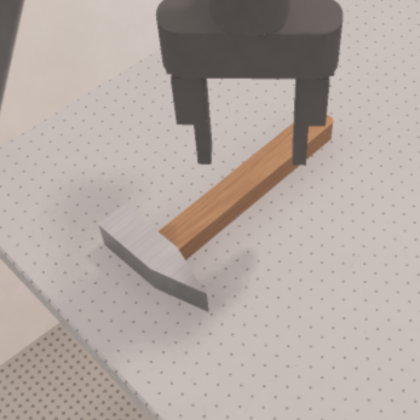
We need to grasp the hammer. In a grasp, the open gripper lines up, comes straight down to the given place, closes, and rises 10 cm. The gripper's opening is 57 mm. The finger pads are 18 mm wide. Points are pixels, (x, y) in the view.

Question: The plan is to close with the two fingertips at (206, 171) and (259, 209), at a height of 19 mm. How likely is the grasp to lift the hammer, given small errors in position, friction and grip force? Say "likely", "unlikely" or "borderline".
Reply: borderline
